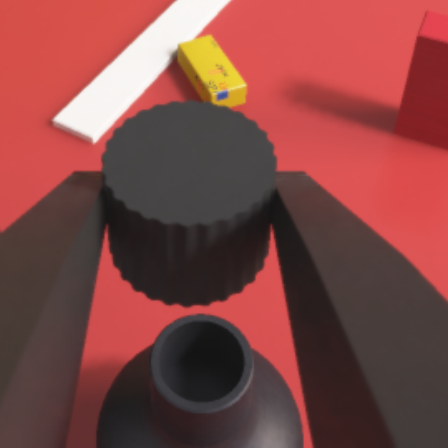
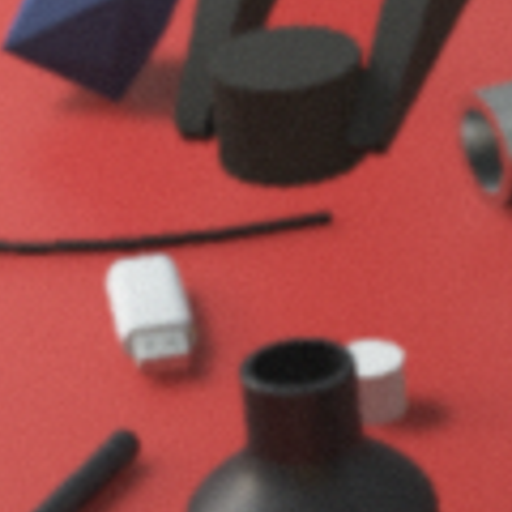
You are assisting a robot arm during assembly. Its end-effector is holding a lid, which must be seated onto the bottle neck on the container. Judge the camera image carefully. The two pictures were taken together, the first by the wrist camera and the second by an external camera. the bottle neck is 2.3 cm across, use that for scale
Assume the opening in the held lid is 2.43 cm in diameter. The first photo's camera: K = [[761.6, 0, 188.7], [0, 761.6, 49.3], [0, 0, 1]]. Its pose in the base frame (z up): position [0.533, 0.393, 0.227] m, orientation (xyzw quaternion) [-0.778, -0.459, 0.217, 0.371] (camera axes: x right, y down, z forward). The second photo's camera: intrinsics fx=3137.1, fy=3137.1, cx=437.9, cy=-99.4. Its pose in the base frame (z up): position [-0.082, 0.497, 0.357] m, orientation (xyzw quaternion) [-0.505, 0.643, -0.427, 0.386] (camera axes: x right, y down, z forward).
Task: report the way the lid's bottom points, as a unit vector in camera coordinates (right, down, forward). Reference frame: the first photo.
[0.00, 0.80, 0.60]

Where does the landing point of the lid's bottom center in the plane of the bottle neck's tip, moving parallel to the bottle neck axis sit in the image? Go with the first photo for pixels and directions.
(188, 364)

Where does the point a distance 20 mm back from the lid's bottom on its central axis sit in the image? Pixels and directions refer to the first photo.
(189, 158)

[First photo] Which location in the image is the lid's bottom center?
(189, 238)

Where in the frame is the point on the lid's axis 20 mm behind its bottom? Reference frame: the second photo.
(284, 58)

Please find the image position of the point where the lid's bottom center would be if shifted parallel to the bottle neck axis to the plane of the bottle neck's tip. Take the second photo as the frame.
(313, 362)

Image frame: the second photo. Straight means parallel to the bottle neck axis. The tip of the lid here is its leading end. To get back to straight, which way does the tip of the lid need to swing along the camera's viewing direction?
Toward the camera

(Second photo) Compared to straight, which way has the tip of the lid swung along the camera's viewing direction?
Away from the camera

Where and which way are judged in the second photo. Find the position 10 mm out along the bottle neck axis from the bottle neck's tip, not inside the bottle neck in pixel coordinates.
(293, 317)

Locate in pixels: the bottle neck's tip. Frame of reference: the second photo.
(297, 363)

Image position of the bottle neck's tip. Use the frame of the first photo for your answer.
(201, 359)

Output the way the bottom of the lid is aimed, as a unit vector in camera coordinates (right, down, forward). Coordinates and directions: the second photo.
[0.08, 0.92, 0.38]

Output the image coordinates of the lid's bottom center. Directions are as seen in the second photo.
(294, 153)
